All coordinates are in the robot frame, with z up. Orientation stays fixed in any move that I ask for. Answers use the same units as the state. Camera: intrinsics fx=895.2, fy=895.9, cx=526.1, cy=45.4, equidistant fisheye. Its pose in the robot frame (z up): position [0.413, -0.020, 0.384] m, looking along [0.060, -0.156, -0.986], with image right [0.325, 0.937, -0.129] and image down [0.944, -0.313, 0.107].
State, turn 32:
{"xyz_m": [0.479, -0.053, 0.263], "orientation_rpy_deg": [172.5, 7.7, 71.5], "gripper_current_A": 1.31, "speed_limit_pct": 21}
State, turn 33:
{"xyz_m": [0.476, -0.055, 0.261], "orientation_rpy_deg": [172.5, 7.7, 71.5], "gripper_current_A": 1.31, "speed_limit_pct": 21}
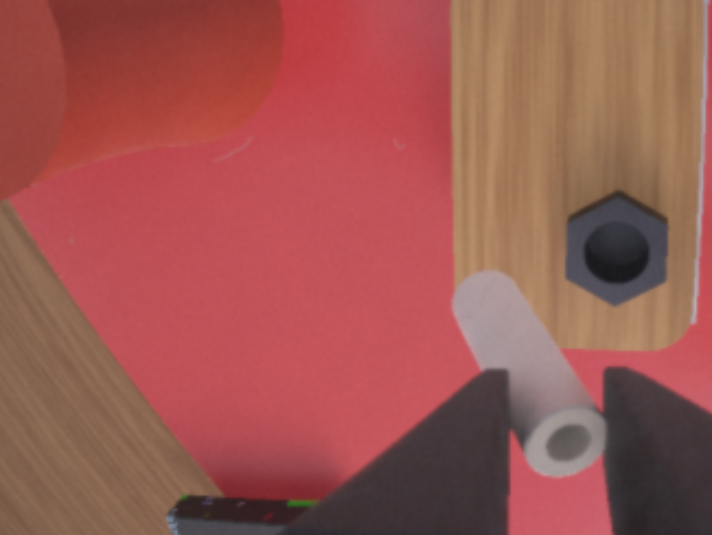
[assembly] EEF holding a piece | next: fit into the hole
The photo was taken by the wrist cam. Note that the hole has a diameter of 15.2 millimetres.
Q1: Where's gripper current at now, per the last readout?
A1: 1.31 A
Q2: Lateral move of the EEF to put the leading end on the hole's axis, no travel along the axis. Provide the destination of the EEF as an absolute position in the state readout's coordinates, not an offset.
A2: [0.485, -0.033, 0.261]
